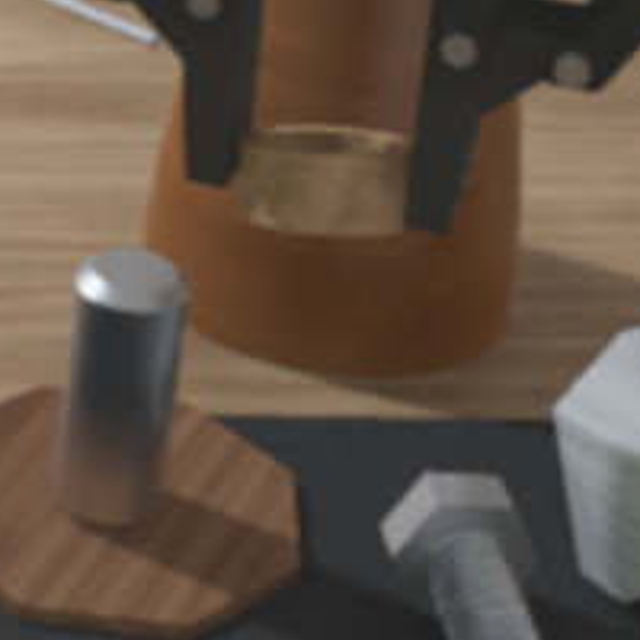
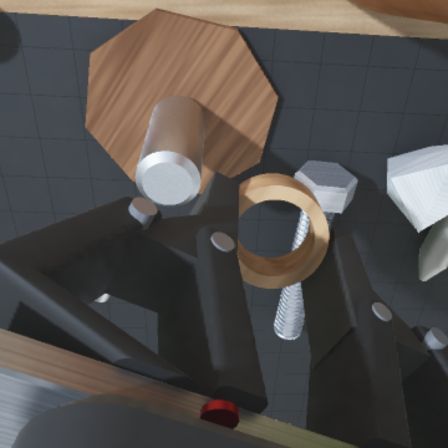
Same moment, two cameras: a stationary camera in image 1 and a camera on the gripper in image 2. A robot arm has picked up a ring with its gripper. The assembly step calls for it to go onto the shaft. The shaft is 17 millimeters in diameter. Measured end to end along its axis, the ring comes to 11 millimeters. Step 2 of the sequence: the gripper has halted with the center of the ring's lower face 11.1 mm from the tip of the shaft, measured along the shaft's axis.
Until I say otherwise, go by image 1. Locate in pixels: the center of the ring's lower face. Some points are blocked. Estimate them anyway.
(325, 218)

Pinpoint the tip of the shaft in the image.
(134, 269)

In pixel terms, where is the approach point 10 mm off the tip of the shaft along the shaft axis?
(141, 208)

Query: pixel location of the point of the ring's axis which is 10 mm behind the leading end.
(326, 149)

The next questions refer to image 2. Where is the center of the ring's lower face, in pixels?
(271, 222)

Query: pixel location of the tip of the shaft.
(167, 184)

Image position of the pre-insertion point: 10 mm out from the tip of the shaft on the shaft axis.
(163, 205)

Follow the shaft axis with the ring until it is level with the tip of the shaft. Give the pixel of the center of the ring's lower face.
(268, 198)

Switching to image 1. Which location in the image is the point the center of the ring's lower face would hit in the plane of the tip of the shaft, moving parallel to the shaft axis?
(315, 285)

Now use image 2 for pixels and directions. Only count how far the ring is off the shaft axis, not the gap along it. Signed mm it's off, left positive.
-26.7 mm

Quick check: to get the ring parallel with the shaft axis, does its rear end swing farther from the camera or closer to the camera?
Farther

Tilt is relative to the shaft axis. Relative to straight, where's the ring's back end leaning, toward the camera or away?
It's leaning toward the camera.

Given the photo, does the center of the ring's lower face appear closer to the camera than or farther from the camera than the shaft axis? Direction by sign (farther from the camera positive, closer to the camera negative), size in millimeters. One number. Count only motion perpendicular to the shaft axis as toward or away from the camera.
3.3

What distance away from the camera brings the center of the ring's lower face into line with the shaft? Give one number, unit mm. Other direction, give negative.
-3.3

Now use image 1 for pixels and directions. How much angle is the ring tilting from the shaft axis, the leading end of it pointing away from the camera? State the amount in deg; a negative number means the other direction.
-15.3

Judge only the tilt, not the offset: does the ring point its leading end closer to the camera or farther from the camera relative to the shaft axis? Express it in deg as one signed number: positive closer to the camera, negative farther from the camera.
15.3
